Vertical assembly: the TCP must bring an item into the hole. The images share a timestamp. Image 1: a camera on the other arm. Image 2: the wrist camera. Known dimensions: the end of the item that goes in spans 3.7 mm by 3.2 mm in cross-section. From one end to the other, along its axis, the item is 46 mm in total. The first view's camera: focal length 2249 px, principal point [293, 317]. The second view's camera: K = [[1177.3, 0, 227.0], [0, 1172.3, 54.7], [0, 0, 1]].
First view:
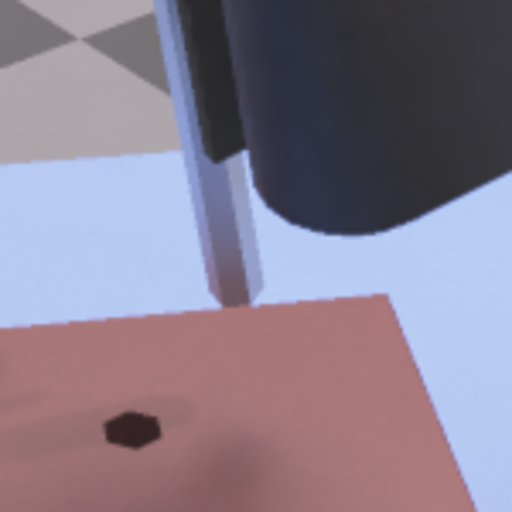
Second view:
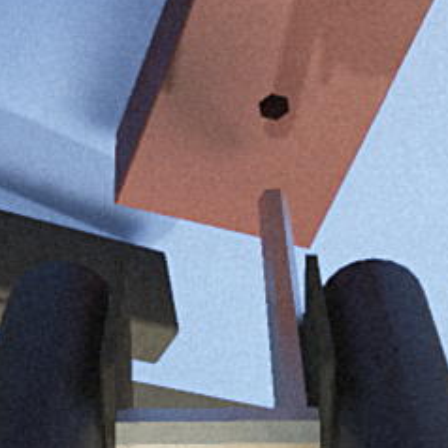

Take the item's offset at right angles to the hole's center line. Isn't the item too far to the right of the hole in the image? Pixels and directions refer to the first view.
Yes

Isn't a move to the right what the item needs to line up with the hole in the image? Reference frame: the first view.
No

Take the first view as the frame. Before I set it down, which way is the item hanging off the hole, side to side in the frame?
Right

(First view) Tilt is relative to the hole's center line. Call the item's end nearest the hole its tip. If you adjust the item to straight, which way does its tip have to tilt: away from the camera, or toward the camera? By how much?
Toward the camera, 9 degrees

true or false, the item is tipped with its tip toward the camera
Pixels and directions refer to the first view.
false

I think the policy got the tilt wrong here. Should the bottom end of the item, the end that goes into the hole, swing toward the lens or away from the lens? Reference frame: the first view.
toward

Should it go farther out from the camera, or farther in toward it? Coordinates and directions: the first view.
Farther in toward the camera, 2.8 mm.

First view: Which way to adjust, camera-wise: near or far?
Near.

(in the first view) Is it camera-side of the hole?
No.

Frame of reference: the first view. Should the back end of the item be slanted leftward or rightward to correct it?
It should be slanted rightward.

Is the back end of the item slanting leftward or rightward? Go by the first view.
It slants leftward.

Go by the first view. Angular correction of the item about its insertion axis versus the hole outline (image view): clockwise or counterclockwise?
clockwise

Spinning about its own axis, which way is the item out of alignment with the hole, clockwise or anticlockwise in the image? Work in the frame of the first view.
It's out anticlockwise.
